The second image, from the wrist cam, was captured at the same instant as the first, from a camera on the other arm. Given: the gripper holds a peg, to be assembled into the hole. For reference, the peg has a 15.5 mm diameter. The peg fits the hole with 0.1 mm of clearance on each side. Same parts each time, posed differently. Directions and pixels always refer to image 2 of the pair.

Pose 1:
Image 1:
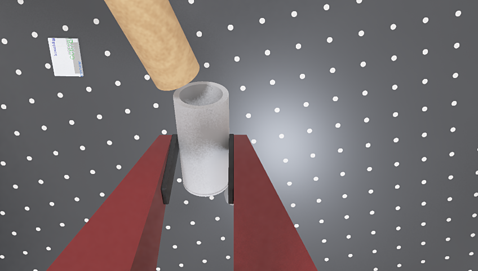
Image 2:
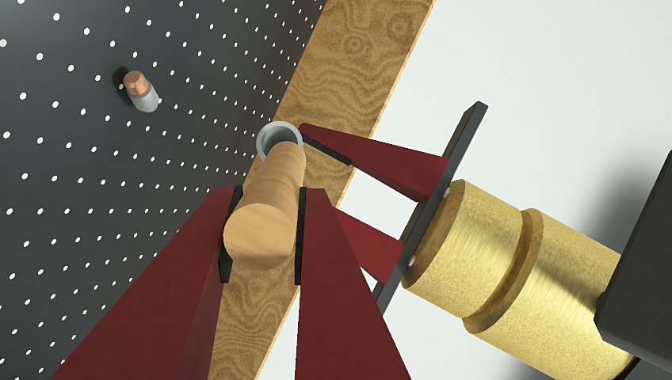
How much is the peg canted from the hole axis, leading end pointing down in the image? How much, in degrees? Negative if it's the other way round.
-20
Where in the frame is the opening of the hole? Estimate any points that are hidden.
(279, 143)
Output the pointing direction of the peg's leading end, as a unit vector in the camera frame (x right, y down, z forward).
[-0.03, -0.23, 0.97]

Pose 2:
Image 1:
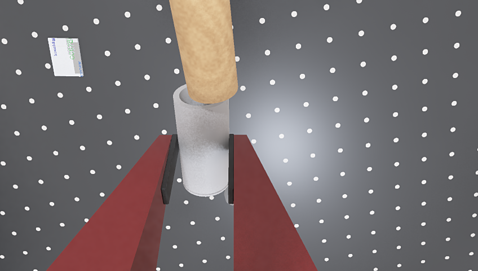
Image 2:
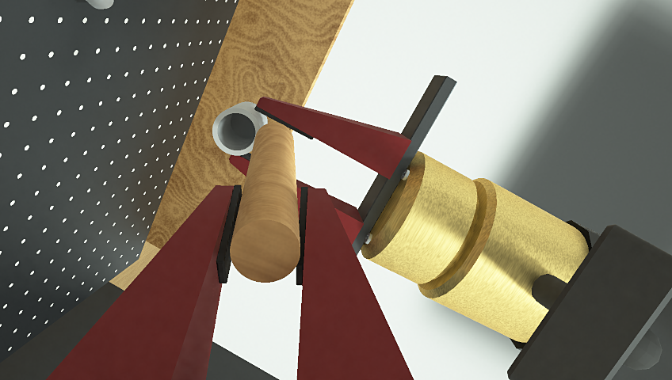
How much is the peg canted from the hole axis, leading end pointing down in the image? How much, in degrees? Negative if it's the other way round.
-7
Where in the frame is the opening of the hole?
(236, 131)
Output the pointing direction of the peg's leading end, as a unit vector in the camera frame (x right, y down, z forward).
[-0.09, -0.34, 0.94]
